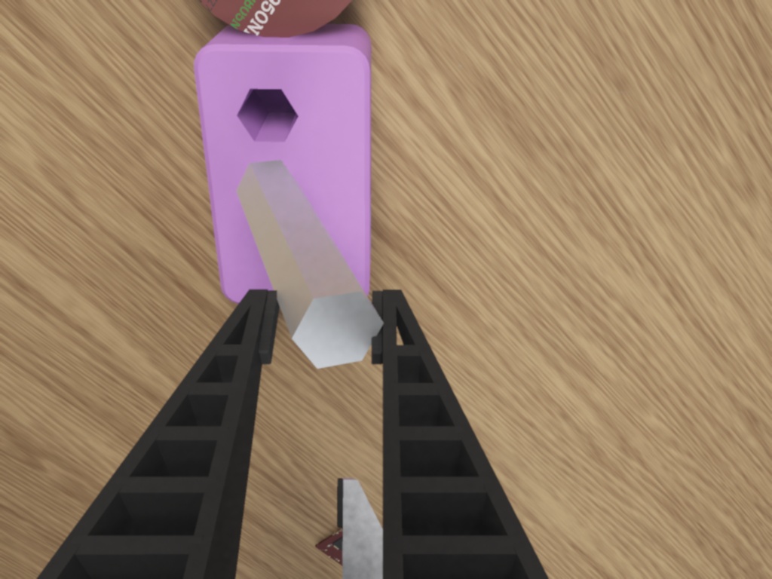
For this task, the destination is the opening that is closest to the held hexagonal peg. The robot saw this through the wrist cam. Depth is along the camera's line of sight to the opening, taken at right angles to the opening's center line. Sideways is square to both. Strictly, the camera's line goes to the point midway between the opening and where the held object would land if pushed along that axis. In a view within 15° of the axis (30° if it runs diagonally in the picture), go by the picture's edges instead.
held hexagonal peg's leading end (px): (267, 187)
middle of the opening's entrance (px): (267, 115)
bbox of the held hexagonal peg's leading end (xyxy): [237, 160, 296, 213]
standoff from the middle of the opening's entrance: 24 mm
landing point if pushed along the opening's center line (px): (277, 161)
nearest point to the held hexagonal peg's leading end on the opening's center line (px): (256, 138)

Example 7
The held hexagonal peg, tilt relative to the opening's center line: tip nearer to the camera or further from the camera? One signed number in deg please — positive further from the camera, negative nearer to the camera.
9

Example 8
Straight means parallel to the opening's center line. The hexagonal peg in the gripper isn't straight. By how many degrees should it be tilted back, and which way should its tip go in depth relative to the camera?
9°, tip toward the camera

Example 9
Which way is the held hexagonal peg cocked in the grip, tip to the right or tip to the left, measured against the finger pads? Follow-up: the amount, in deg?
18° left

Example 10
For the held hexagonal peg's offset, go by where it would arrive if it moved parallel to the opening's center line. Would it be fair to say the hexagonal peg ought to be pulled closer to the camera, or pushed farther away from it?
pulled

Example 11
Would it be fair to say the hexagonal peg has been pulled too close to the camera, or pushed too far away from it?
pushed

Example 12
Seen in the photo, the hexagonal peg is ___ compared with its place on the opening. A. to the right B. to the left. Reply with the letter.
A

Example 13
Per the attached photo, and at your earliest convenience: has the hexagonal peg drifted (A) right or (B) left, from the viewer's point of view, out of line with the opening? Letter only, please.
A

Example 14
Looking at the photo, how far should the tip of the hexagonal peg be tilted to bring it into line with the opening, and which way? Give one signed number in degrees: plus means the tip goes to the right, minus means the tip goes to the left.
15°

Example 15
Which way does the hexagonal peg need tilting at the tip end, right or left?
Right
